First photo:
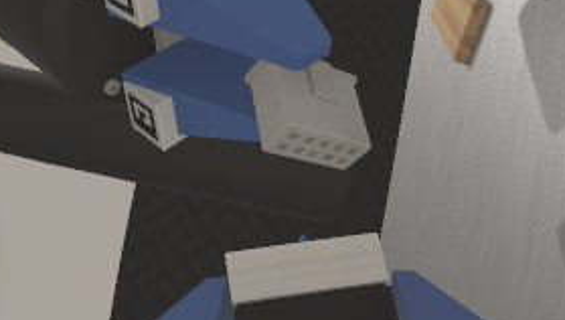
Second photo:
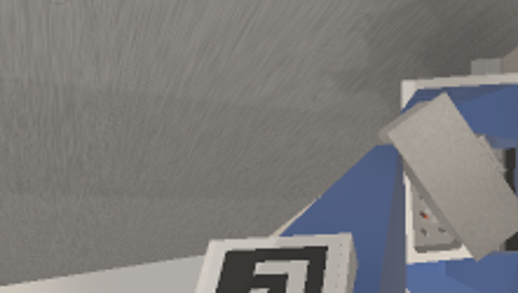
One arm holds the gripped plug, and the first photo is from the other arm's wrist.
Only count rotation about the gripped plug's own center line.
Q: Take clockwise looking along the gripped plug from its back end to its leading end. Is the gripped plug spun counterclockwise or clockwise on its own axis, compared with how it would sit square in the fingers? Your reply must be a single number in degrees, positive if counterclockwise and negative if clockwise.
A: +32
